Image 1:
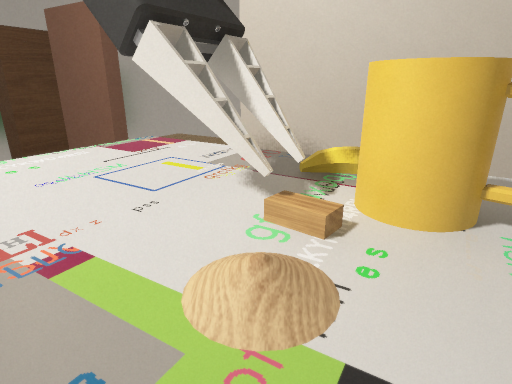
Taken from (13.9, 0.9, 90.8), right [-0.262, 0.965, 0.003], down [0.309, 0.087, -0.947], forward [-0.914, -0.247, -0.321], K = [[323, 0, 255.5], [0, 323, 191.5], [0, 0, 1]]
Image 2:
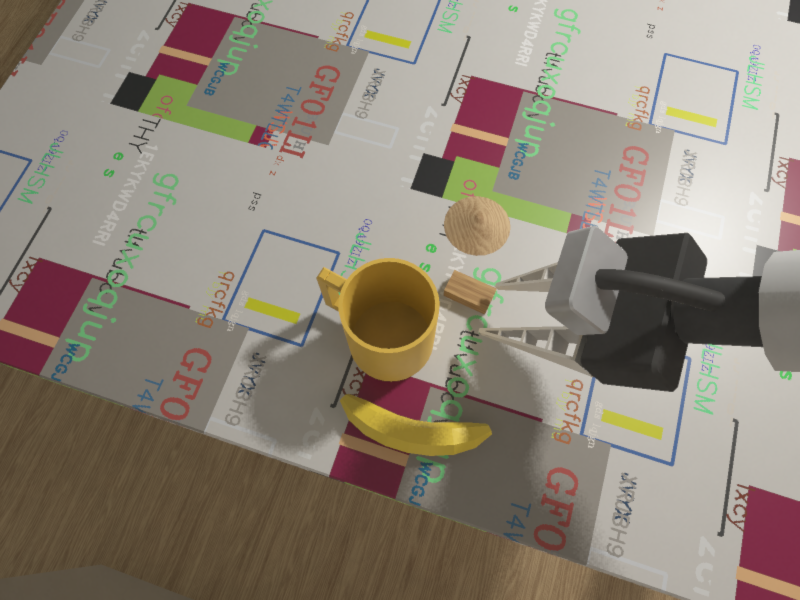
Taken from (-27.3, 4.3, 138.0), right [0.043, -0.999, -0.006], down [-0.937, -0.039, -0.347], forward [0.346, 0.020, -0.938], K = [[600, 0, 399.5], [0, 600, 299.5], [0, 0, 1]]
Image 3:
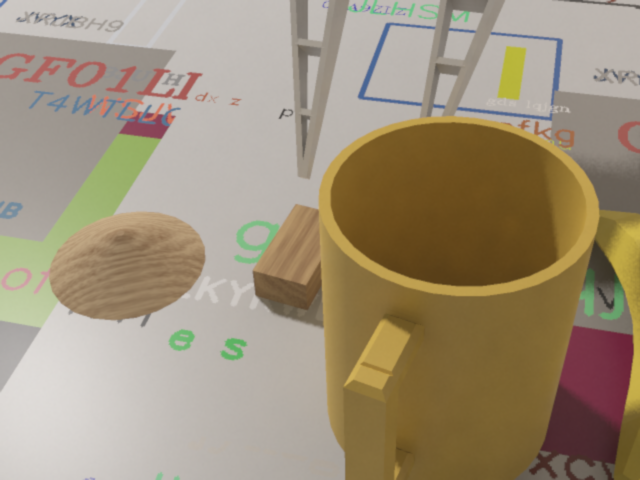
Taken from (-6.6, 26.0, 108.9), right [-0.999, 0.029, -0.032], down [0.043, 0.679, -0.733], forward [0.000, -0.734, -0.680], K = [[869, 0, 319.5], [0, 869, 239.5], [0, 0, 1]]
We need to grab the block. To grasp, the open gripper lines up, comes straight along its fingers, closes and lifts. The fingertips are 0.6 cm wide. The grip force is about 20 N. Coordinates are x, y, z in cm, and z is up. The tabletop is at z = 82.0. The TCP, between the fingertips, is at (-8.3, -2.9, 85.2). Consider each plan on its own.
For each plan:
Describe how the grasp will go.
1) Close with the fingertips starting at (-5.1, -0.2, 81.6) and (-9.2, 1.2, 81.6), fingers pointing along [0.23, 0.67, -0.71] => A finger hits the block on the way in.
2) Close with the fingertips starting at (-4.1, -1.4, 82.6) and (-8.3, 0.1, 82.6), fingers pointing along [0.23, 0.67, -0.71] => It's held firmly, and lifts cleanly.
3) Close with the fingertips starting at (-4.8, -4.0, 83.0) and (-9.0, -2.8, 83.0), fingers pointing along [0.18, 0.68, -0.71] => A finger catches its edge, and pushes it aside.
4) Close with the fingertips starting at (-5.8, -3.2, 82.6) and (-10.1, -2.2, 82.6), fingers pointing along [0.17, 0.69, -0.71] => A finger hits the block on the way in.
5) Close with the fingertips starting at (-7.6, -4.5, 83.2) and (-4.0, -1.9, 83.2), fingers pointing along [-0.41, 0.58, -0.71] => It slips out as the fingers close.
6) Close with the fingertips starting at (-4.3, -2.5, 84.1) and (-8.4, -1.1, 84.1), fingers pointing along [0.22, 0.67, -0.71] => The fingers miss it, and close on air.
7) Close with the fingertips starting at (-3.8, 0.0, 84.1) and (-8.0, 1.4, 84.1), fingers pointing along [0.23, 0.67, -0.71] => The fingers miss it, and close on air.
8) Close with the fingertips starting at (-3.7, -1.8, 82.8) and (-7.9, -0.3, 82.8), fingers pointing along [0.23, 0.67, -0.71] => It's held firmly, and lifts cleanly.
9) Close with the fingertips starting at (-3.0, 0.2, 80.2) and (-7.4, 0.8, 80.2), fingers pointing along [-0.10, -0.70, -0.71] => A finger hits the mug on the way in.
